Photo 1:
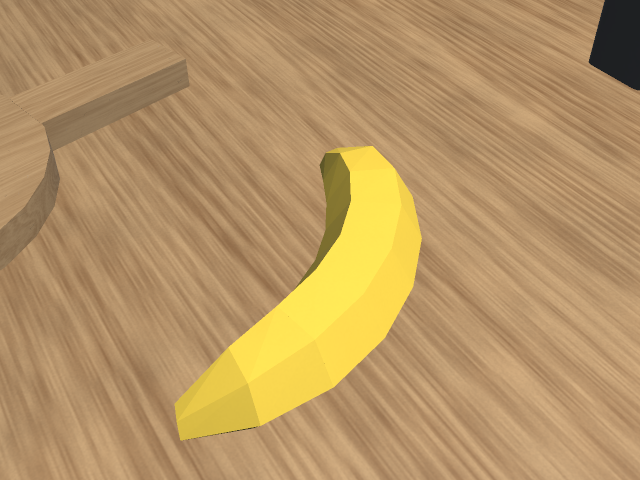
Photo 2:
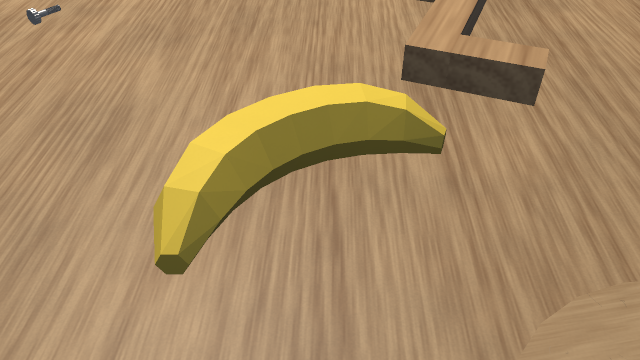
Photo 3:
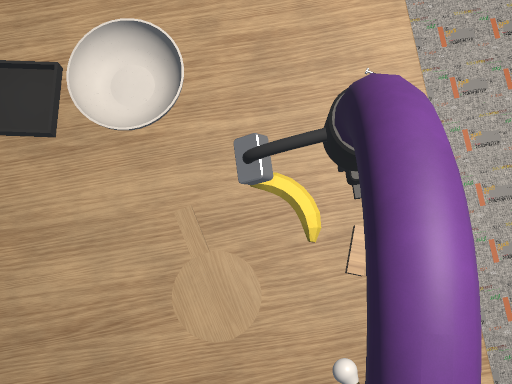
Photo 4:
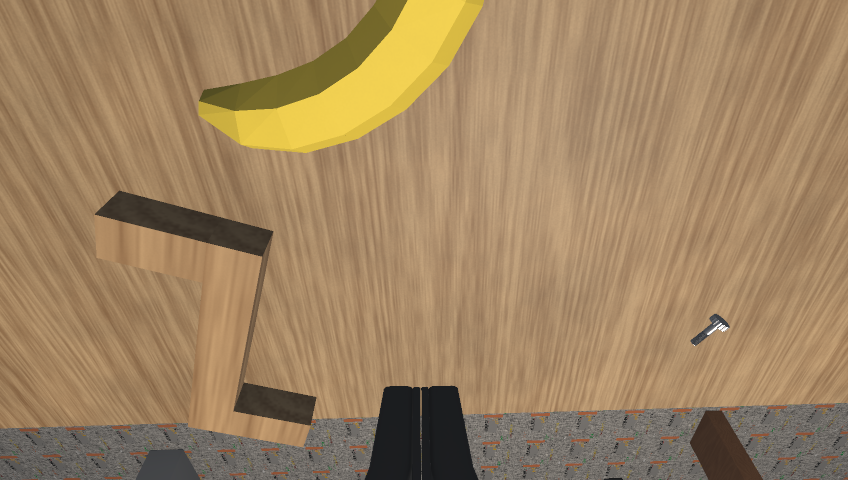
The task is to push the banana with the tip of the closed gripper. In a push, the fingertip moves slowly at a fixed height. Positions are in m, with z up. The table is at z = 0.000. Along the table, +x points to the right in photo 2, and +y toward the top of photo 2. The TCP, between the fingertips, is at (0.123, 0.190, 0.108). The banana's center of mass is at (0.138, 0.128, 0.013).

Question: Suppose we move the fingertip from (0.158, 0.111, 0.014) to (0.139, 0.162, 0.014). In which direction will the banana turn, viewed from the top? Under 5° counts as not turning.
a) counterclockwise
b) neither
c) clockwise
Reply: a

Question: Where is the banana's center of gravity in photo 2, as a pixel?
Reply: (291, 146)
